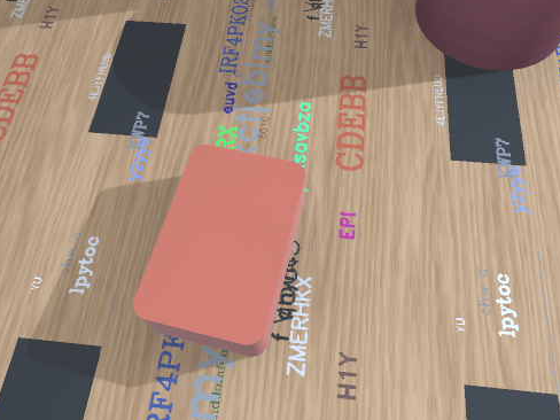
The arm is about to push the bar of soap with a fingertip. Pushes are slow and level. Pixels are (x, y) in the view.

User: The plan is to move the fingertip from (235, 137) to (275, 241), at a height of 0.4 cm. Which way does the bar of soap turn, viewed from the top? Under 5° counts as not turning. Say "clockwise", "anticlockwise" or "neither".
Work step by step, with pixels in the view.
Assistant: In the view, it goes mostly down.
The center of mass is at (227, 245). Projected to the push's height, it's at (229, 252).
The push's line passes right of the center of mass.
Pushing down, right of the center of mass, turns it clockwise.
Answer: clockwise
